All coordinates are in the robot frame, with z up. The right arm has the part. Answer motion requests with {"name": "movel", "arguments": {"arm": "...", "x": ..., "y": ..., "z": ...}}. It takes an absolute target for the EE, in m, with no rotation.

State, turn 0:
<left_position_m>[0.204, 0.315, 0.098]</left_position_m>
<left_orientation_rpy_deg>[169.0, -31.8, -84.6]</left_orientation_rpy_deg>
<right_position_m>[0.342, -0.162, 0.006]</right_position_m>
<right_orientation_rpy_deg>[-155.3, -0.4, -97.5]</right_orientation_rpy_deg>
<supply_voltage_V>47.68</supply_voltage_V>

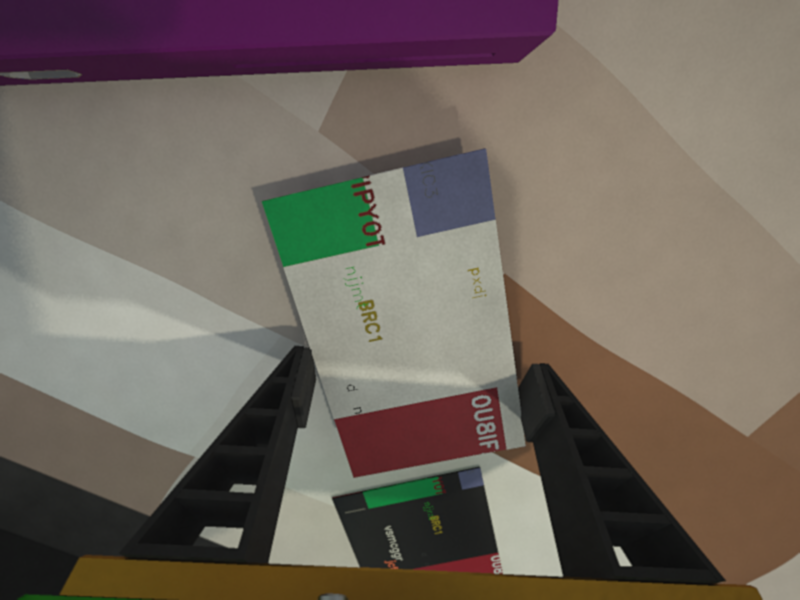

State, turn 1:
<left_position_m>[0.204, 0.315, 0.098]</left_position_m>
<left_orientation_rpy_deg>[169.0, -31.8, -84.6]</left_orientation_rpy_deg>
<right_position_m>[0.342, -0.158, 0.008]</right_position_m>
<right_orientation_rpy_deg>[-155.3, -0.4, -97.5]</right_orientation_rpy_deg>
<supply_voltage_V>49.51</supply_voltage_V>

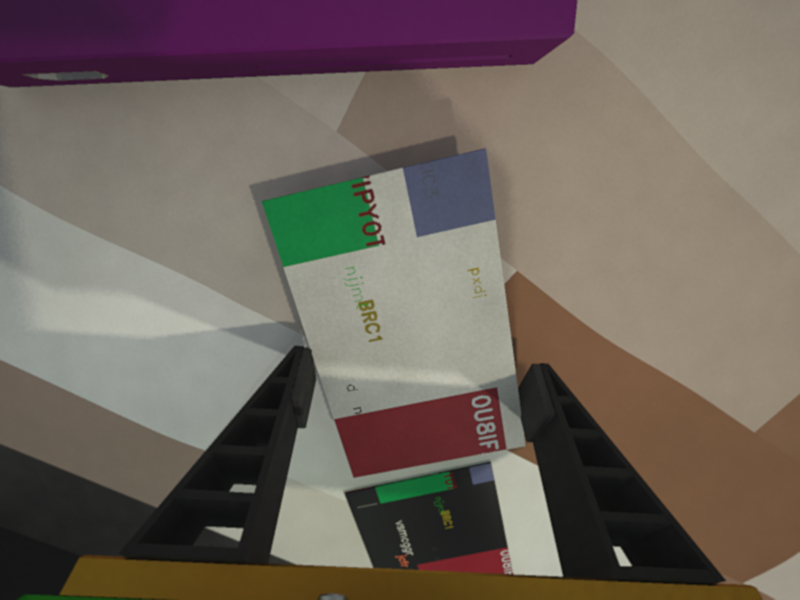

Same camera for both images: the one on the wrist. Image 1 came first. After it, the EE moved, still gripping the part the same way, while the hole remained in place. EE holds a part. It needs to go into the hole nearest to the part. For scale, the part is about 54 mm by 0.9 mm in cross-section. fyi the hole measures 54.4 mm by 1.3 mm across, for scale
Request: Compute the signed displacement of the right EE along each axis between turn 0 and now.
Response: [0.000, 0.004, 0.002]
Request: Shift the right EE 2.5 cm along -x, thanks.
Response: {"name": "movel", "arguments": {"arm": "right", "x": 0.317, "y": -0.158, "z": 0.008}}
